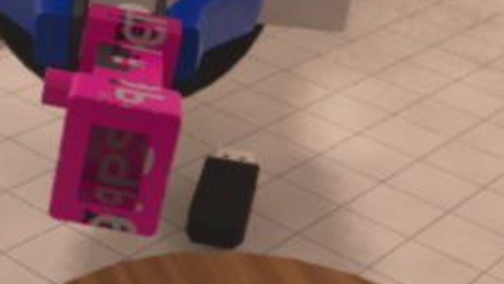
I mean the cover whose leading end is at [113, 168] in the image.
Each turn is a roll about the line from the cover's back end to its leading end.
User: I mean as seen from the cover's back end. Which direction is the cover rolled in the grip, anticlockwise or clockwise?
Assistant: Anticlockwise
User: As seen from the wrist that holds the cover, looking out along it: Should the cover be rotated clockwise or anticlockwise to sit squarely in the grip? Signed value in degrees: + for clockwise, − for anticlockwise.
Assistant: 6
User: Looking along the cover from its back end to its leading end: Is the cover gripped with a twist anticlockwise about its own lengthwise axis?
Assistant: Yes
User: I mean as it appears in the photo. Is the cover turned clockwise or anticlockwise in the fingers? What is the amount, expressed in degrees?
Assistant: Clockwise, 6°
